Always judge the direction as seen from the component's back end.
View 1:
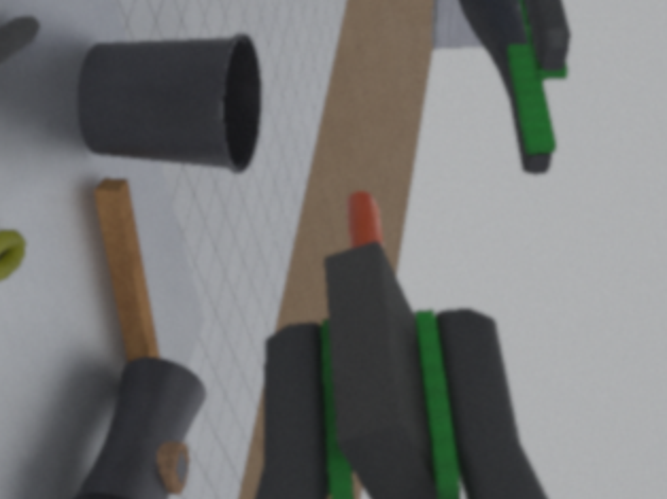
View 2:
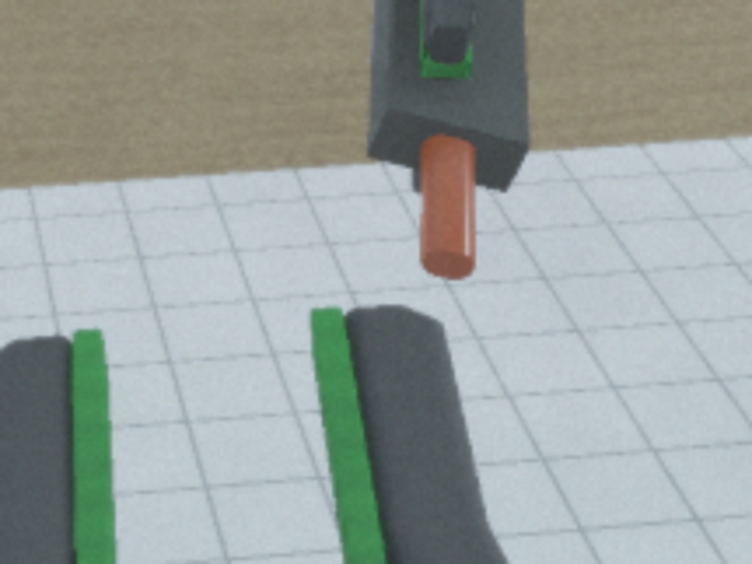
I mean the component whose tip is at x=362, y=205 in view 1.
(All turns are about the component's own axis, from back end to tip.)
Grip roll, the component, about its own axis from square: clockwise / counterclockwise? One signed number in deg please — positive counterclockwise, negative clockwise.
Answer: 15

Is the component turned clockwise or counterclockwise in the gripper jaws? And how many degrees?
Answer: Counterclockwise, 15 degrees
